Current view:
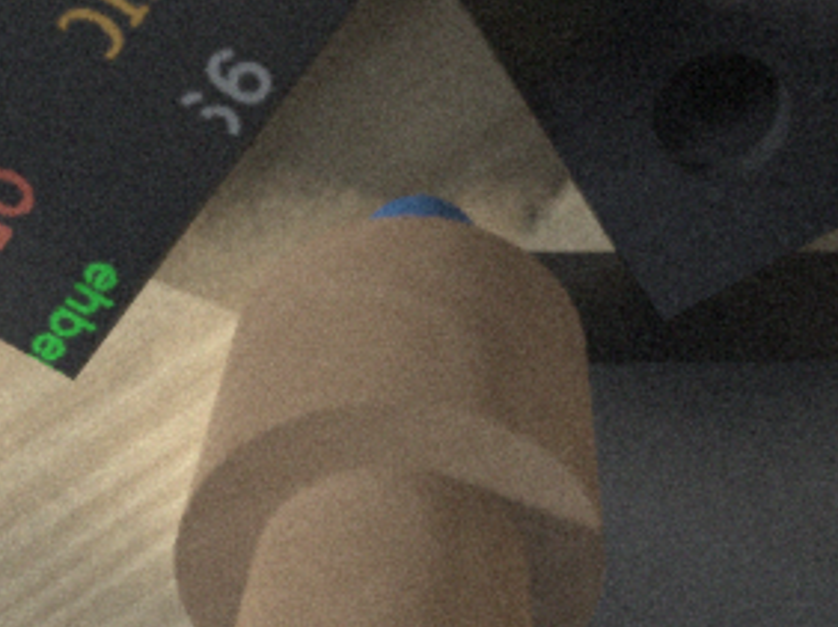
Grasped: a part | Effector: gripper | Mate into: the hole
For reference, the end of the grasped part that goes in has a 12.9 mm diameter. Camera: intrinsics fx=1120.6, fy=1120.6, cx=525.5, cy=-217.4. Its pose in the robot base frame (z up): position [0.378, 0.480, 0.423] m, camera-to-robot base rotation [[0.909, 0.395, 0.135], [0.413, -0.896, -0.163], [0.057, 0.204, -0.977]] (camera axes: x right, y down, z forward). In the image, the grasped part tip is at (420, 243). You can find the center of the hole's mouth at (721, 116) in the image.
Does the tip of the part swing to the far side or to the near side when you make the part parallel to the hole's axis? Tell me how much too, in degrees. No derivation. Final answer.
6° to the far side
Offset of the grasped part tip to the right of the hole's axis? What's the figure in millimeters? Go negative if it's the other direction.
-33.6
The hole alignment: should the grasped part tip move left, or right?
Right
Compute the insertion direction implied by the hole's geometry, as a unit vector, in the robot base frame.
[0.00, 0.00, -1.00]
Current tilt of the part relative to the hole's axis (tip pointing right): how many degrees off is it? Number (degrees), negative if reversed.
+3
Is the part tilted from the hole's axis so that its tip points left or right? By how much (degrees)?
3° right
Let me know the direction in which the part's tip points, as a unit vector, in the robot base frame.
[-0.02, 0.11, -0.99]
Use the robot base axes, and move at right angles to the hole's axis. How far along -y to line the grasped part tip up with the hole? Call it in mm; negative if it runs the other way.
-25.2
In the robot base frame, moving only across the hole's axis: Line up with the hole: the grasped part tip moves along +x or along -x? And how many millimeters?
23.6 mm +x
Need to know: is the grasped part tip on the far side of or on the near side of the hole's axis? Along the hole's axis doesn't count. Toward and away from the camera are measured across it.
Far side
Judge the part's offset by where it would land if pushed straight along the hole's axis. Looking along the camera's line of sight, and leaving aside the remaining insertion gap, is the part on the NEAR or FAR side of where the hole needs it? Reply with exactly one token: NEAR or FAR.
FAR
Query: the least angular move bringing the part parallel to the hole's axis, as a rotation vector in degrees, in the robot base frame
[-6, -1, 0]
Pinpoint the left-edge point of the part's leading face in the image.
(363, 252)
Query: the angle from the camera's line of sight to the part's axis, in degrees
40
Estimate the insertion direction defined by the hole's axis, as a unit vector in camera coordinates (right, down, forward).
[-0.06, -0.20, 0.98]
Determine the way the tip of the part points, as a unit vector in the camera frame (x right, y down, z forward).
[-0.03, -0.31, 0.95]
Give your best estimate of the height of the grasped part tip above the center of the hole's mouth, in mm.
1.0
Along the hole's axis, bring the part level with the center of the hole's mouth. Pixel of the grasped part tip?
(420, 238)
